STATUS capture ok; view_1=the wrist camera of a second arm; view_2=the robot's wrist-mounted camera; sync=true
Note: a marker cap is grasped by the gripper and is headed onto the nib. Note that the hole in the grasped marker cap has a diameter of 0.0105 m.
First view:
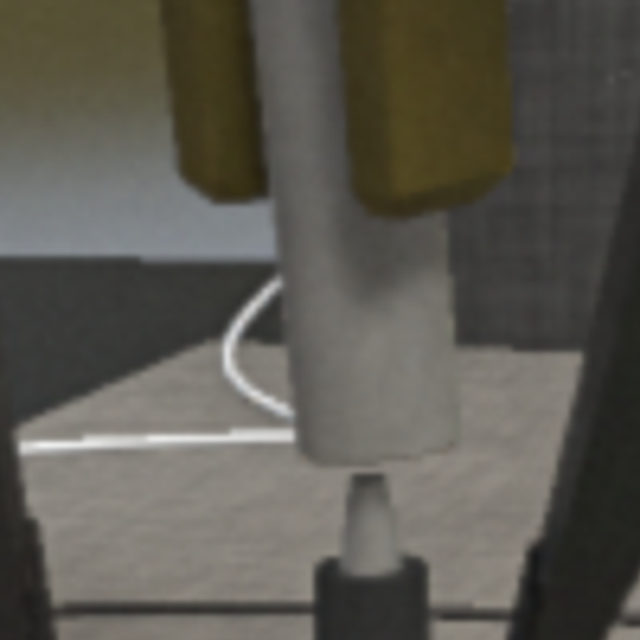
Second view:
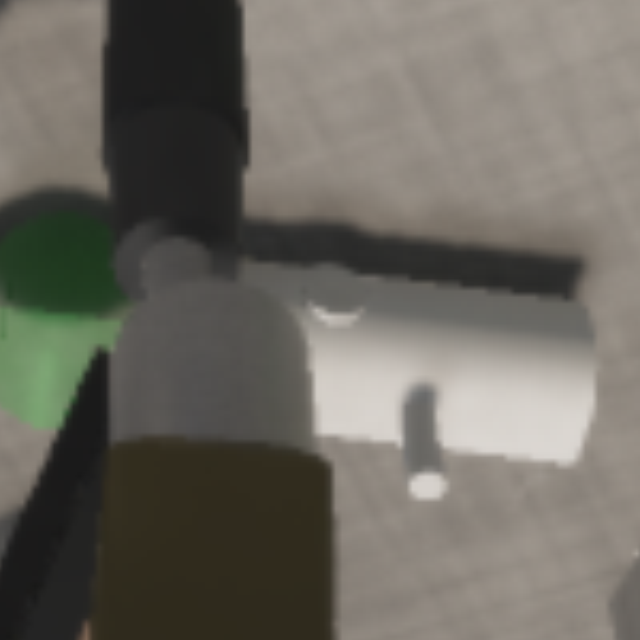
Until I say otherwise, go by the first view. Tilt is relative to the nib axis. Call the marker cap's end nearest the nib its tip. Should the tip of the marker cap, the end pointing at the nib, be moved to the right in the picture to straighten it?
No
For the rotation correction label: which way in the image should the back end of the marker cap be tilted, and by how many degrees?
Right, 3°
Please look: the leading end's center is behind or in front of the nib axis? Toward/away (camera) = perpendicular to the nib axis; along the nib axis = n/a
behind
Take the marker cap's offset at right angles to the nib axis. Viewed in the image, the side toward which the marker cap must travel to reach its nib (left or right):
Left
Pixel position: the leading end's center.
[379, 449]
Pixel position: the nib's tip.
[367, 477]
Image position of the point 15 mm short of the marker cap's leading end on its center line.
[360, 240]
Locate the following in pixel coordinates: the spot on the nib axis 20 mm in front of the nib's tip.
[358, 196]
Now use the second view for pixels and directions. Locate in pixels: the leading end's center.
[211, 356]
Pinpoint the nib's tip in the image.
[178, 344]
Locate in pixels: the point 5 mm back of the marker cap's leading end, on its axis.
[213, 416]
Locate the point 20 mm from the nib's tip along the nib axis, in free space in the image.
[183, 629]
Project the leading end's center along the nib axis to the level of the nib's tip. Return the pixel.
[210, 336]
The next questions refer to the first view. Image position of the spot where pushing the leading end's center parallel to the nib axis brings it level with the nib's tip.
[379, 470]
